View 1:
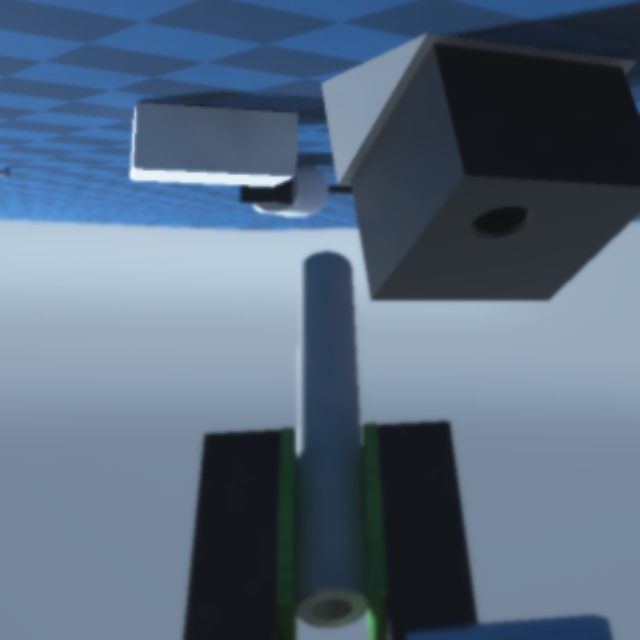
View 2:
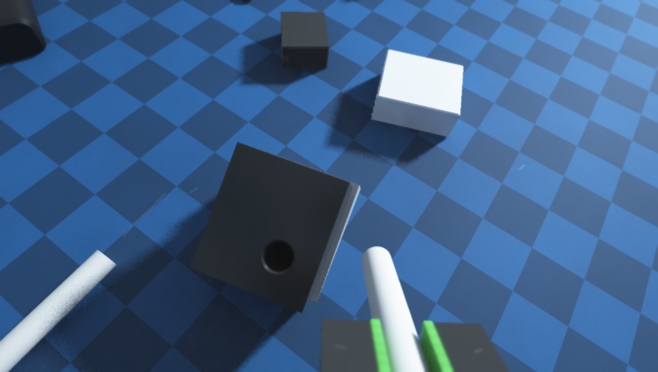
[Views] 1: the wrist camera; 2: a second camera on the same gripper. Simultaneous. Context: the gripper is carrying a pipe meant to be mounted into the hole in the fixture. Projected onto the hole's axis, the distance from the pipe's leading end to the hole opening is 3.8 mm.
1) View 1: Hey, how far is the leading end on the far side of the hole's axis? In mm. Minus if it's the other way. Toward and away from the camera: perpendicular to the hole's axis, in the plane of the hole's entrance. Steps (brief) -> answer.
View 1: leading end at [326, 270], hole at [501, 222]
View 2: leading end at [376, 260], hole at [278, 256]
Let g be the gap along the axis, d the offset away from view 1's camera, and s the offset to the right in view 1
s ≈ -26.6 mm
In view 1 it looks 0.6 mm out along the axis: 0.89 g + 0.45 d + 0.05 s = 0.6
In view 2 it looks 11.9 mm across the axis (down is positive): -0.95 d - 0.33 s = 11.9
Solving: g = 3.8 mm, d = -3.3 mm
Final answer: -3.3
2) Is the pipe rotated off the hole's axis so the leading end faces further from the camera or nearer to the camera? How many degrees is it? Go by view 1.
further, 21 deg
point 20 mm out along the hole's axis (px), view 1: [532, 346]
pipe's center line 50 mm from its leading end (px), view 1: [332, 597]
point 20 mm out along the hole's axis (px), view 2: [258, 266]
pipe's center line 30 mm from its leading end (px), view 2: [395, 335]
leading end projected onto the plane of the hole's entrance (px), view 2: [375, 258]
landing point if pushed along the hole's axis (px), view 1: [322, 247]
